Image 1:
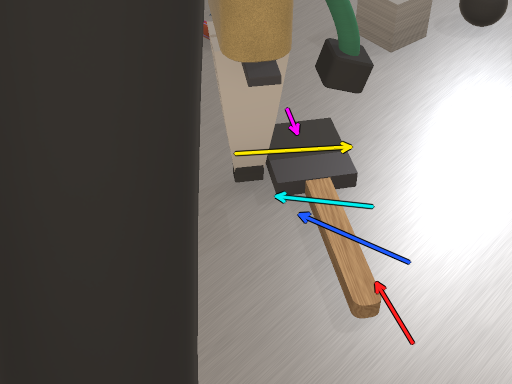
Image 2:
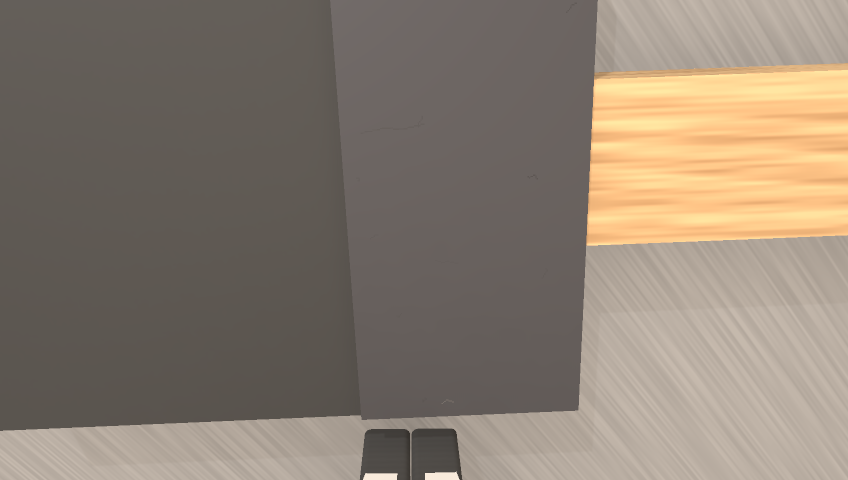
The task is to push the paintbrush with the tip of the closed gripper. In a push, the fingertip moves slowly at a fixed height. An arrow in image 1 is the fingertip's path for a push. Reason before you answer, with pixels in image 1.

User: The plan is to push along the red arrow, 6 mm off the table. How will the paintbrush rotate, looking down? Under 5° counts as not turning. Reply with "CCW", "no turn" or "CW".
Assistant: Center of mass: [317, 184]
Path: [412, 342] to [376, 283]
The line of the push goes through the center of mass.
That leaves almost no lever to turn it.
Answer: no turn
